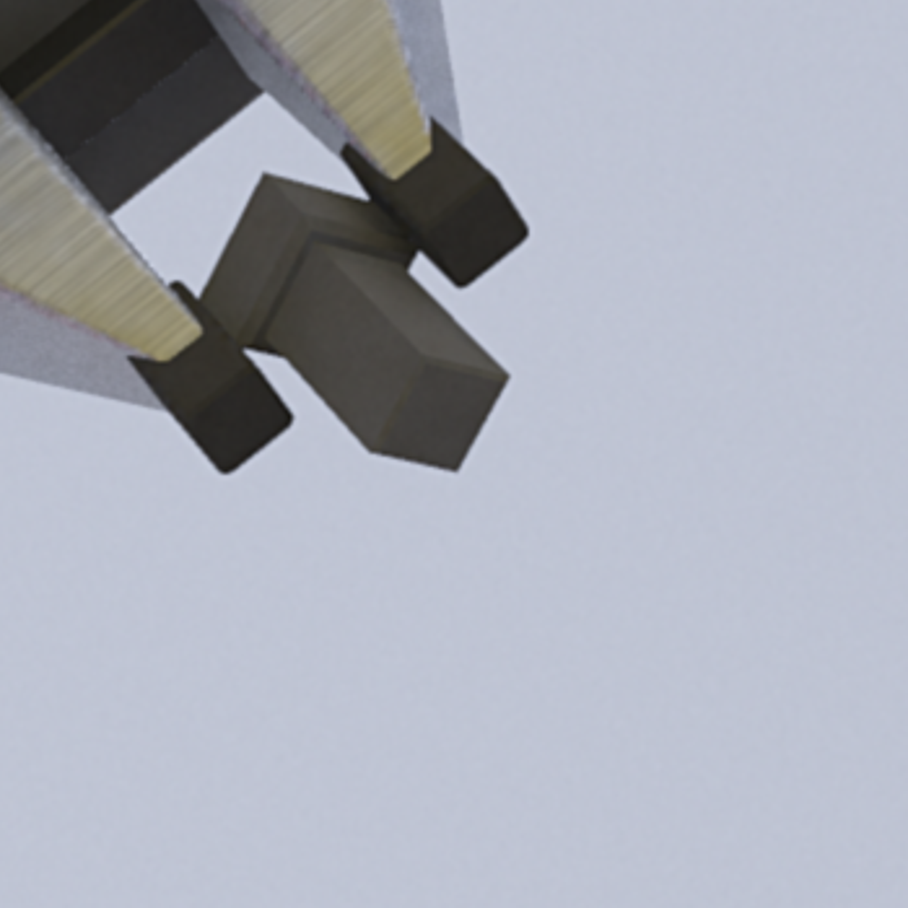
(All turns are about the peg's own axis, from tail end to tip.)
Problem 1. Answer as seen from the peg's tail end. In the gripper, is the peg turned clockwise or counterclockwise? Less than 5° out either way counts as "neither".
clockwise
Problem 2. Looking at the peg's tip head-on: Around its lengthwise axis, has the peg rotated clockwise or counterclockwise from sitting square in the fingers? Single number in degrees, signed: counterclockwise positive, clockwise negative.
31.4
